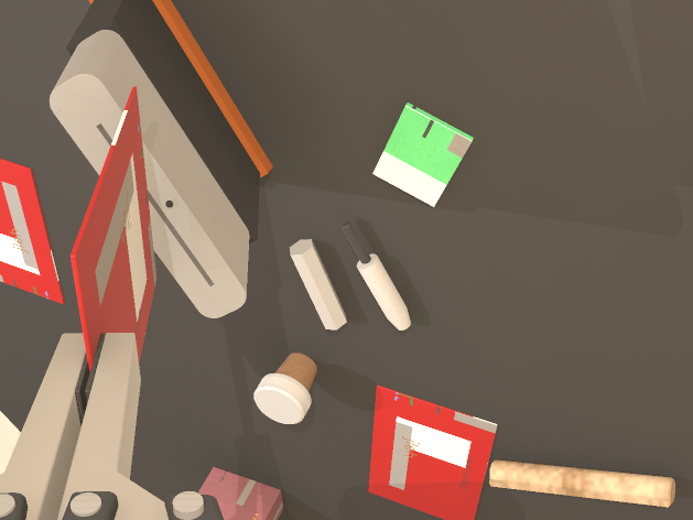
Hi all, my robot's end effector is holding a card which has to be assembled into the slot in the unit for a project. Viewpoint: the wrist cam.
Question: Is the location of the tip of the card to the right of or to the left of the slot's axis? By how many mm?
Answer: 4.6 mm left
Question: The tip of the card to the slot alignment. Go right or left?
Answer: Right
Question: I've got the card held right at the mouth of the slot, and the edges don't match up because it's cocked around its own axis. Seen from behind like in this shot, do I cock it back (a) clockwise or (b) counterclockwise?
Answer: b
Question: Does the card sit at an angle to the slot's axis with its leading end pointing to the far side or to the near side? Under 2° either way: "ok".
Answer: ok
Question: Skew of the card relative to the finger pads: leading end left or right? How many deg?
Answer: 0.1° left
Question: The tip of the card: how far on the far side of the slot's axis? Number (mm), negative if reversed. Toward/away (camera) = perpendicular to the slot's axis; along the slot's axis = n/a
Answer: -6.3
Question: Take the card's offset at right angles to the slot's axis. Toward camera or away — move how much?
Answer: 6.3 mm away from the camera.
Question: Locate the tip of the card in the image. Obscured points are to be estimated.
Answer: (145, 188)
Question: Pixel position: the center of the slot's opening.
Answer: (158, 209)
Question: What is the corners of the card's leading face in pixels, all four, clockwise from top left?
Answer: (133, 91), (137, 91), (156, 273), (153, 273)
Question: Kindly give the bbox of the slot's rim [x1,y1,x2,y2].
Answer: [98, 126, 212, 284]
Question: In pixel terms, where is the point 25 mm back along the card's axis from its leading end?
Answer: (133, 232)
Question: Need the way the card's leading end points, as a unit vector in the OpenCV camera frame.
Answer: [-0.01, -0.57, 0.82]
